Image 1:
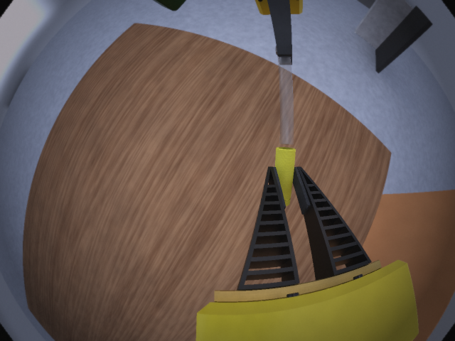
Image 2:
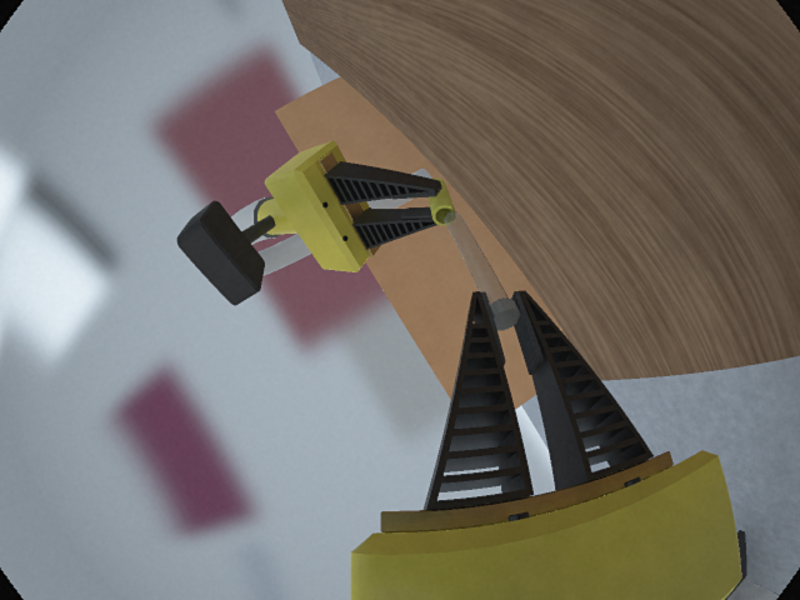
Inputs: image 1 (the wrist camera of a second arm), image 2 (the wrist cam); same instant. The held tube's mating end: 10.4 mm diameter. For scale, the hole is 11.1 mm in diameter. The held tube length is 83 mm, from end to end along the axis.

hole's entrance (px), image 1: (285,148)
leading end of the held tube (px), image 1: (286,144)
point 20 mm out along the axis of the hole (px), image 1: (287,120)
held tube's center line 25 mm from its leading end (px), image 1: (286,111)
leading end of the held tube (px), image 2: (452,218)
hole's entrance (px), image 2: (444,216)
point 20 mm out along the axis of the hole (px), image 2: (449,233)
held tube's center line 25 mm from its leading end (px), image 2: (465,240)
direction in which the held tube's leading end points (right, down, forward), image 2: [-0.13, -0.69, 0.71]
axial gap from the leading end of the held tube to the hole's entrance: 2 mm
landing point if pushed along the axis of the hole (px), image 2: (451,216)
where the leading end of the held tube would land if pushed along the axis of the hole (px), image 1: (286,147)

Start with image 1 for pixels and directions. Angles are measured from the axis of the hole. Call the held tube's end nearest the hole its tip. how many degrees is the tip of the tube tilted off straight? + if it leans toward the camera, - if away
+7°

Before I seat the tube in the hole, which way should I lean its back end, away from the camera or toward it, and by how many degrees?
Toward the camera, by 7 degrees.

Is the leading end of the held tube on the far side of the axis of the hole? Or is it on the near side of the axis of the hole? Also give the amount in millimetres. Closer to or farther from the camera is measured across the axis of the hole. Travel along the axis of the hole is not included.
5 mm to the far side

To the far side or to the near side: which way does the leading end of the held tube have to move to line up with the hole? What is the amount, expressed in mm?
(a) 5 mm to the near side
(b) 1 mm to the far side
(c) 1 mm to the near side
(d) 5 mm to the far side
a

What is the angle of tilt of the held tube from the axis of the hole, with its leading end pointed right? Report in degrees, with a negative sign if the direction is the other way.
1

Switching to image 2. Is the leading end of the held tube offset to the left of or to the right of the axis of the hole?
right

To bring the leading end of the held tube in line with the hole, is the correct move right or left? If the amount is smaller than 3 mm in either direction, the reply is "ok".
left
